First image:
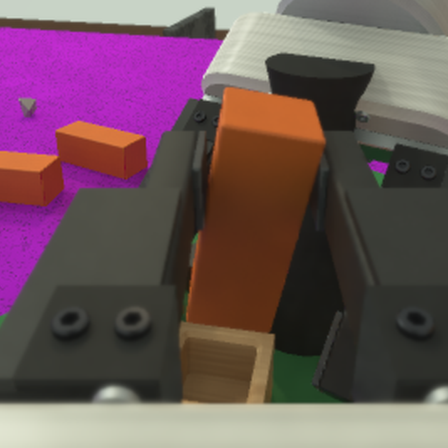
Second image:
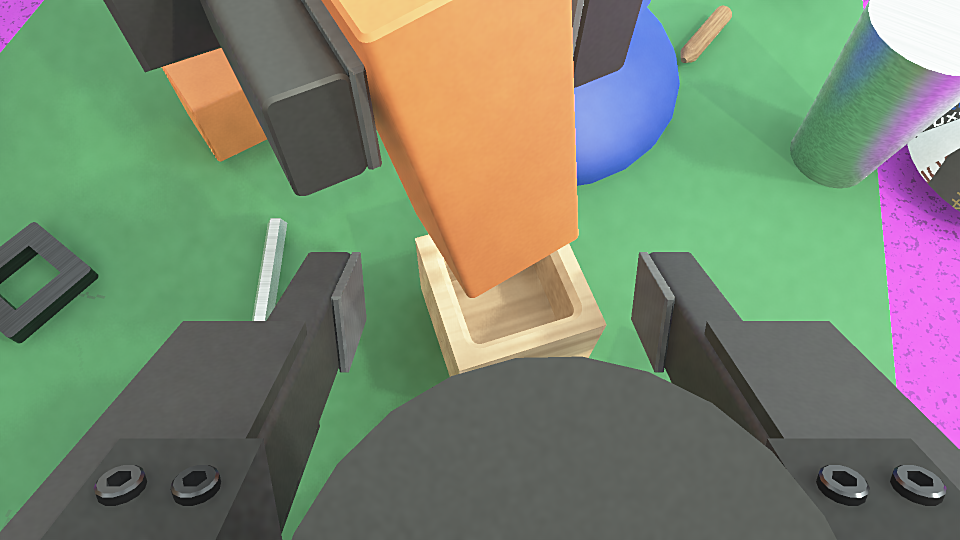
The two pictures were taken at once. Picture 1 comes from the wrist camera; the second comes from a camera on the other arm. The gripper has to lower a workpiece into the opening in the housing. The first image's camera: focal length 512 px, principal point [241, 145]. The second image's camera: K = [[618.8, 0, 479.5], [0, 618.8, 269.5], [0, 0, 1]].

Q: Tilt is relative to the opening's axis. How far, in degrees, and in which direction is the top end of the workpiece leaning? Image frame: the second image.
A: 10° to the left

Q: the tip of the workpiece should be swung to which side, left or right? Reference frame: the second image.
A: left

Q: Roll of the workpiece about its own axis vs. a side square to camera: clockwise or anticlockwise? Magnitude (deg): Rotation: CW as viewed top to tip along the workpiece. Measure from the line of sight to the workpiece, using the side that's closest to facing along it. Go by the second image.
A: anticlockwise, 17°

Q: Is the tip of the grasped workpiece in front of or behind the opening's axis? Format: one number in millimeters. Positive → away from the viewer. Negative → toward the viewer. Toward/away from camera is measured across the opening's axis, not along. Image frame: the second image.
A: -2.4

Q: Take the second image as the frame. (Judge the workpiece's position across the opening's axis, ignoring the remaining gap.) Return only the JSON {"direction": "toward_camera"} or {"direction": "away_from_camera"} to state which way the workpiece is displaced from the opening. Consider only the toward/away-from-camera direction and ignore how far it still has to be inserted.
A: {"direction": "toward_camera"}

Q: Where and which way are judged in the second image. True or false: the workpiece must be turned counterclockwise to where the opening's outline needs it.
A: False

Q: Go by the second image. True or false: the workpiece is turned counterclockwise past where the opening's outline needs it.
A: True

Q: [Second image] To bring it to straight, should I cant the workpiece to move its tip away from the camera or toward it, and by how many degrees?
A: Tip toward the camera, 2°

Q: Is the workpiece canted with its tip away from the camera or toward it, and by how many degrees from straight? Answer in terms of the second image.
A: Tip away from the camera, 2°
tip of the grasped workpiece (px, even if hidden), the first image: [229, 298]
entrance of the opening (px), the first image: [213, 366]
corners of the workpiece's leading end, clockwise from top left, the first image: [194, 266], [265, 277], [268, 333], [187, 322]
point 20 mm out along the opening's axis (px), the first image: [212, 315]
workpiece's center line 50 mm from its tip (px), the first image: [263, 148]
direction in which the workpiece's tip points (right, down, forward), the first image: [-0.18, 0.87, 0.46]
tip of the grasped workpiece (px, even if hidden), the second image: [494, 223]
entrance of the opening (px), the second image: [507, 280]
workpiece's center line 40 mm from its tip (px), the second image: [453, 67]
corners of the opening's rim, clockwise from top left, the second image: [440, 249], [538, 223], [577, 311], [474, 343]
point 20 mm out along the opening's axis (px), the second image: [515, 235]
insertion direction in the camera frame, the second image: [-0.03, 0.46, 0.89]
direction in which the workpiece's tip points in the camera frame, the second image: [0.16, 0.44, 0.88]
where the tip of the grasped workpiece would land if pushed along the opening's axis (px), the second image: [488, 287]
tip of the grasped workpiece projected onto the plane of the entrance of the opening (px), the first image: [228, 368]
